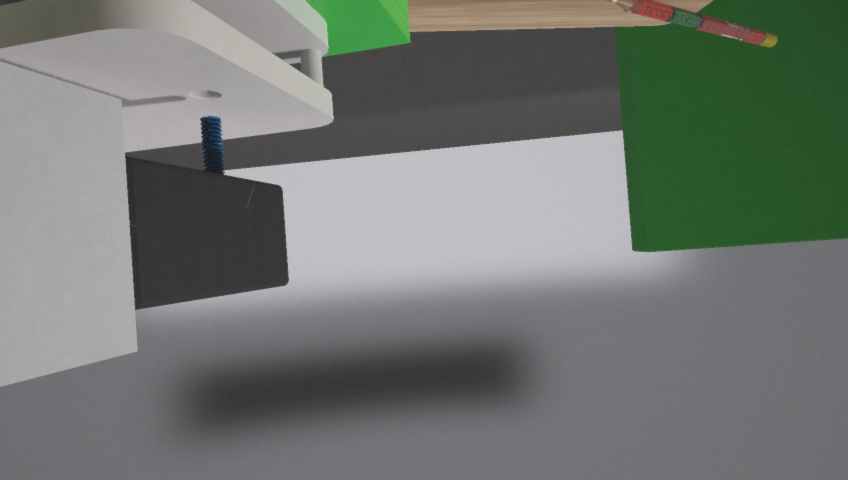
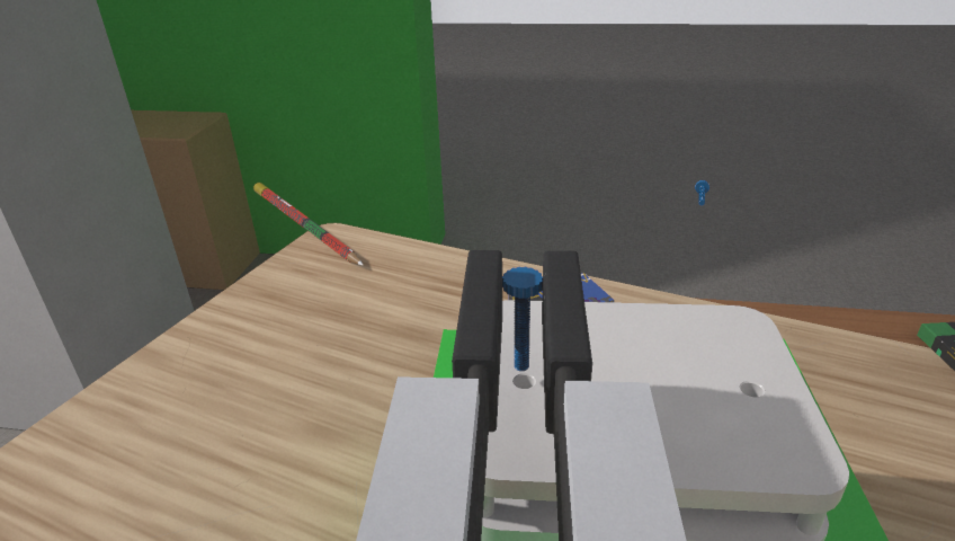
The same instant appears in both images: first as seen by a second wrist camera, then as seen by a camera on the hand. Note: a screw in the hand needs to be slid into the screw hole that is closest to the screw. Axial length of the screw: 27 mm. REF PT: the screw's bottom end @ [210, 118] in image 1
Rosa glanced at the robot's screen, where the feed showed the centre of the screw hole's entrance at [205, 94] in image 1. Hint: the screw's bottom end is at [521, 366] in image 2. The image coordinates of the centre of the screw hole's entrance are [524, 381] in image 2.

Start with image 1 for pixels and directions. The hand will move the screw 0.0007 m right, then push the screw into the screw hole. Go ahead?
Not yet. That move goes the wrong way. Shift the screw 0.0007 m left. Then slide it straight in.
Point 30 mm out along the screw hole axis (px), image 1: [215, 249]
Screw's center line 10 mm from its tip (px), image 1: [214, 169]
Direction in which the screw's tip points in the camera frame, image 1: [-0.07, -1.00, 0.02]
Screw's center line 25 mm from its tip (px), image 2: [522, 285]
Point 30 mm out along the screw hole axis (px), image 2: [525, 284]
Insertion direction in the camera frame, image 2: [0.03, 0.85, 0.53]
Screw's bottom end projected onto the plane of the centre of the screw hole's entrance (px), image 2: [521, 380]
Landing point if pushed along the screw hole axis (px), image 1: [209, 94]
